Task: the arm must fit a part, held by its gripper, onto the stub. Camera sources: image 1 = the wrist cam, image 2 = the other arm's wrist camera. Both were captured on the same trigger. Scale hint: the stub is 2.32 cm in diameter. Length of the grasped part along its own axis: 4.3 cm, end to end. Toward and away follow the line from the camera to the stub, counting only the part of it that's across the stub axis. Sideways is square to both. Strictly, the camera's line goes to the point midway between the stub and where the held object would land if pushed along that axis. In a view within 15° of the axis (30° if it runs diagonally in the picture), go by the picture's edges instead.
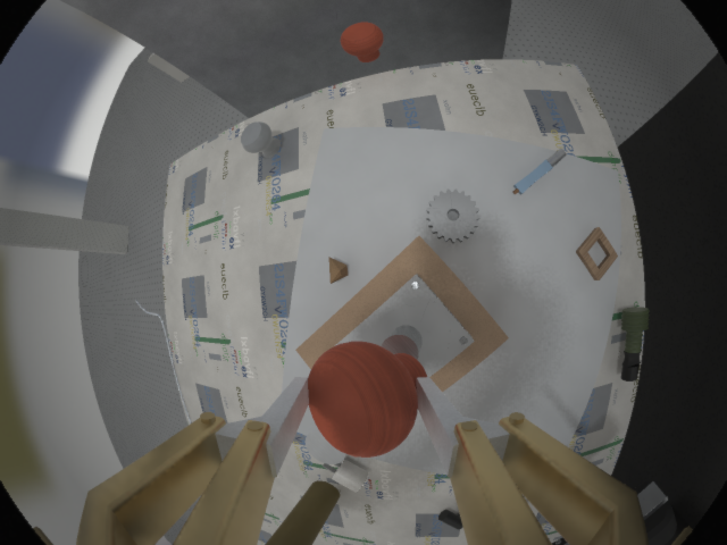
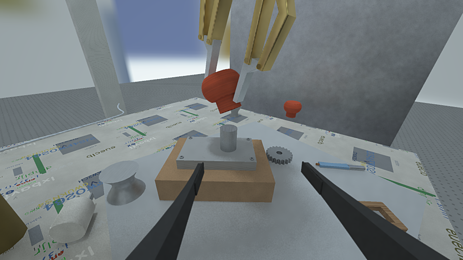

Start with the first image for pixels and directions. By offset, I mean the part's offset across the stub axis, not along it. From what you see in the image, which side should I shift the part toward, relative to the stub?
The left
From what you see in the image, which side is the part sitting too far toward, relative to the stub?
The right
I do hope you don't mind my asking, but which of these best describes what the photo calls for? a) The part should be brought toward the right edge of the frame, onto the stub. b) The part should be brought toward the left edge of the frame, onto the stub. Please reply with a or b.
b
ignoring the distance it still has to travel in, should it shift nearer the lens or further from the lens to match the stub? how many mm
nearer the lens, 2.0 mm
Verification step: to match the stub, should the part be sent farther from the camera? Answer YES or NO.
NO
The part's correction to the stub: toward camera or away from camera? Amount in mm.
Toward camera, 2.0 mm.
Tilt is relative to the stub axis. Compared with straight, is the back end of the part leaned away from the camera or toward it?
Away from the camera
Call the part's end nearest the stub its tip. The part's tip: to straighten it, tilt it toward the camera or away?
Away, by 12°.
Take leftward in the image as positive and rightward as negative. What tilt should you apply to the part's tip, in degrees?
28°
